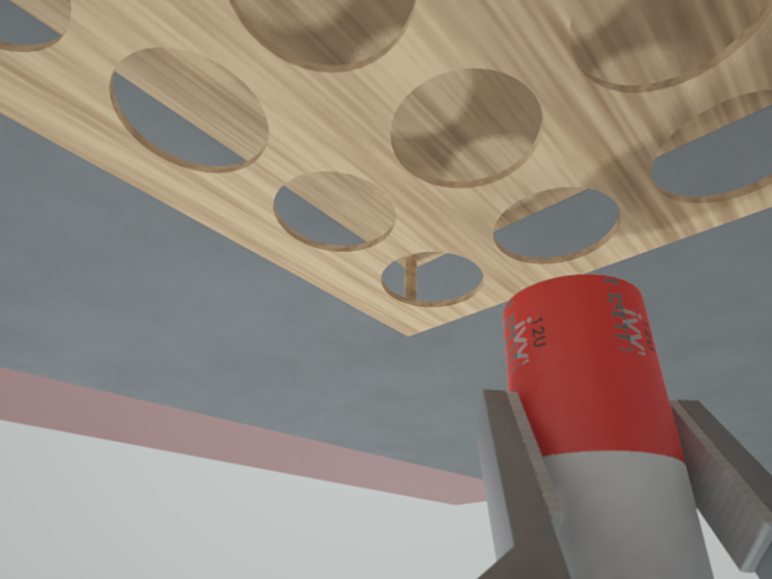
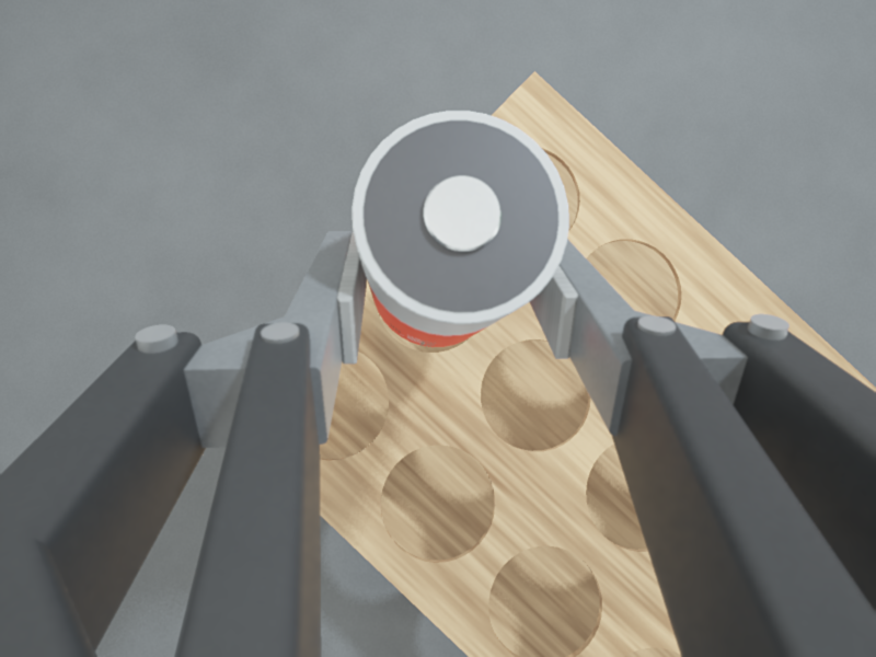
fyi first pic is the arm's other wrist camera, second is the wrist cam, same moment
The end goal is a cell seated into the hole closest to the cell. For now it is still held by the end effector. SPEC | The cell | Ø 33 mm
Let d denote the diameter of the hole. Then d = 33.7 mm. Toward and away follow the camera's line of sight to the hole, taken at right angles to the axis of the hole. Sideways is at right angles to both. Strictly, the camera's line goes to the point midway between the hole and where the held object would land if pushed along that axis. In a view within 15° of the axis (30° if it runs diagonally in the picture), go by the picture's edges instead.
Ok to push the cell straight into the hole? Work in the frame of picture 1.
Yes. It's lined up and straight, so guide it straight in.
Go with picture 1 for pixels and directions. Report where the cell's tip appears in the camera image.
(570,309)
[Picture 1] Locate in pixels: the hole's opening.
(555,229)
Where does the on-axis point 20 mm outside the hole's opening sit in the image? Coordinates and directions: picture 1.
(565,291)
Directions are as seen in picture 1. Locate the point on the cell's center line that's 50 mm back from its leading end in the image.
(605,529)
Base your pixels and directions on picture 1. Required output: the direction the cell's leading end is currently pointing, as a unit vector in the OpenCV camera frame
[0.05, -0.85, 0.52]
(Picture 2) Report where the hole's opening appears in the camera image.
(431,297)
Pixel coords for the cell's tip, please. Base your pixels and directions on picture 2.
(435,283)
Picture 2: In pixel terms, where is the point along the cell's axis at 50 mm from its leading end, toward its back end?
(454,233)
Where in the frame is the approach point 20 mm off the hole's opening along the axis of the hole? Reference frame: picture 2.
(435,286)
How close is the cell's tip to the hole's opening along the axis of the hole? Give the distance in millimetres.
25.4 mm
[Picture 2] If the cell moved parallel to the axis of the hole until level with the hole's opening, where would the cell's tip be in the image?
(430,297)
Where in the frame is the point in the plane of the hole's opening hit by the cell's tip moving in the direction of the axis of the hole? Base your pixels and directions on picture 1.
(556,229)
